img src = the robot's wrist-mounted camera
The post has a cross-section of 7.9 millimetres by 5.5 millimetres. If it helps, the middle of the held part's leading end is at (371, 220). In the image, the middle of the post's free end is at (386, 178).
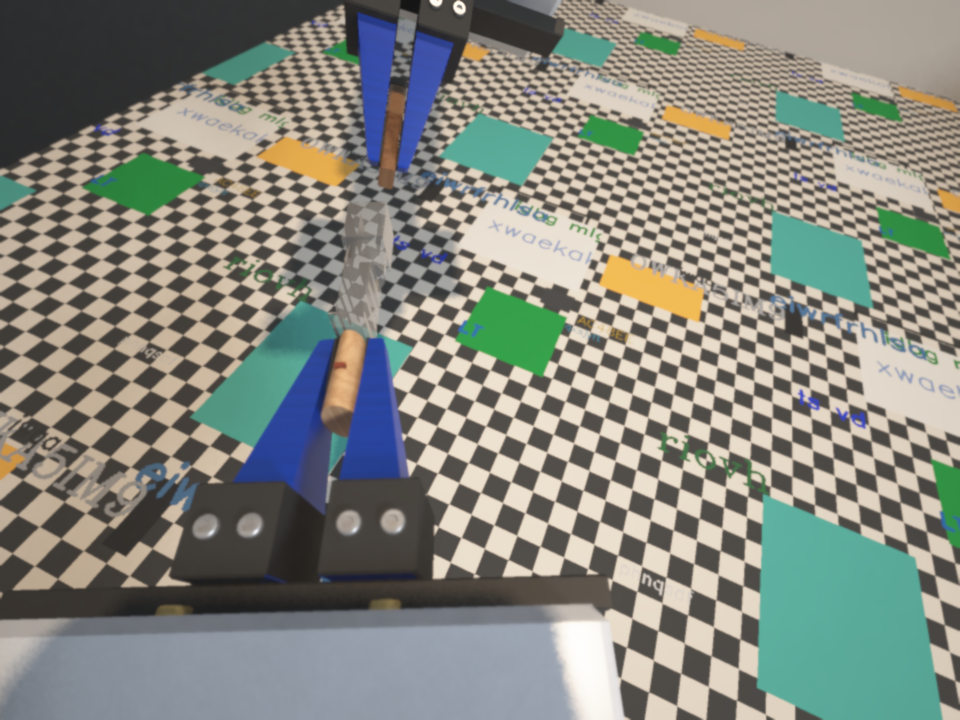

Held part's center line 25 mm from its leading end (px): (364, 272)
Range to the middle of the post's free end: 17.8 cm
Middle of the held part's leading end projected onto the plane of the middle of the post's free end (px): (377, 185)
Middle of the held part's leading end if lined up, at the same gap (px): (381, 213)
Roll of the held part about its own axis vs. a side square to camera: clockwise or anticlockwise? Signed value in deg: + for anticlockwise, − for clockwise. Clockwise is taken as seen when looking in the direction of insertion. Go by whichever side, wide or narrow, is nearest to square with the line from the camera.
19
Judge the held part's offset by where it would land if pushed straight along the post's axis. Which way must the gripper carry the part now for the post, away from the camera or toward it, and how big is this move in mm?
Toward the camera, 3.7 mm.
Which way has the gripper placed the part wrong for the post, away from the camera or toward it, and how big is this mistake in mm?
Away from the camera, 3.7 mm.
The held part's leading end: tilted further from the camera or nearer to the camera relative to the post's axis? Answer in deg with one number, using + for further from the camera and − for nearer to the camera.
1
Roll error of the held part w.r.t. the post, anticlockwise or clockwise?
Anticlockwise
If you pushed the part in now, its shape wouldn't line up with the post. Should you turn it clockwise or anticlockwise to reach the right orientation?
Turn it clockwise.
